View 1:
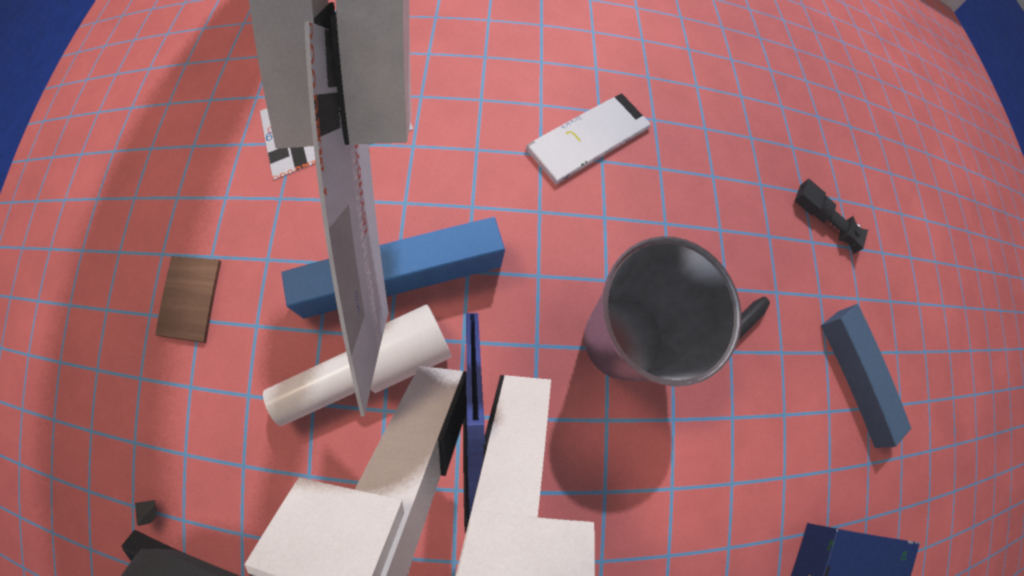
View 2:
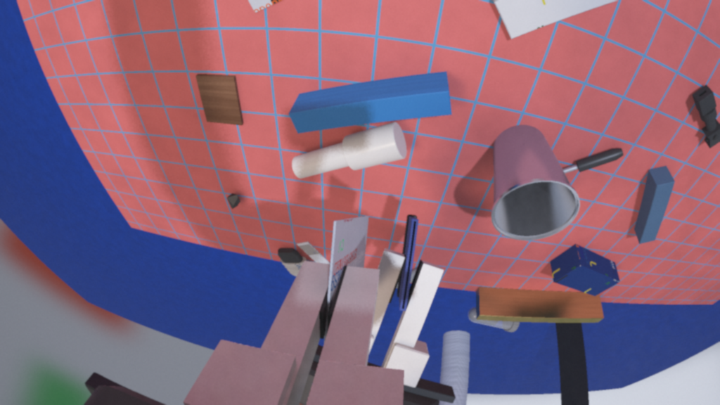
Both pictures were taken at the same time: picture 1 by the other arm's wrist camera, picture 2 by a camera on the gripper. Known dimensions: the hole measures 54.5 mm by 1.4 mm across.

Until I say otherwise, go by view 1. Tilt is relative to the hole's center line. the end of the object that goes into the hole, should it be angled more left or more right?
left

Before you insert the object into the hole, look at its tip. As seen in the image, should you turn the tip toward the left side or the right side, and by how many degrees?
The left side, 3 degrees
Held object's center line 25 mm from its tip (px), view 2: (357, 267)
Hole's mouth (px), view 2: (409, 266)
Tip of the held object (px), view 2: (363, 260)
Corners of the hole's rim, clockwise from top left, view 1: (470, 315), (474, 315), (478, 417), (472, 417)
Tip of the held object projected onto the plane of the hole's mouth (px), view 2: (364, 260)
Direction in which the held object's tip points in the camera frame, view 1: [0.02, 0.91, 0.41]
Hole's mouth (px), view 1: (473, 358)
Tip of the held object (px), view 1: (376, 356)

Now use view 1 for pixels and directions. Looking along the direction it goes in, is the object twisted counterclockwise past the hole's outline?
Yes.

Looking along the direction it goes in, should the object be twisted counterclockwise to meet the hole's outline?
No.
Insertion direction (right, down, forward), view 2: [0.10, 0.01, 1.00]
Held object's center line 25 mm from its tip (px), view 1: (363, 275)
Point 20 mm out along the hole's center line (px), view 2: (410, 272)
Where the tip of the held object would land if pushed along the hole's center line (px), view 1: (376, 357)
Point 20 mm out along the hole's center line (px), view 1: (473, 293)
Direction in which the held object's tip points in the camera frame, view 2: [0.16, 0.02, 0.99]

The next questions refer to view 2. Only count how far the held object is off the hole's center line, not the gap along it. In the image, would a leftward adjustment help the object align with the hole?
No
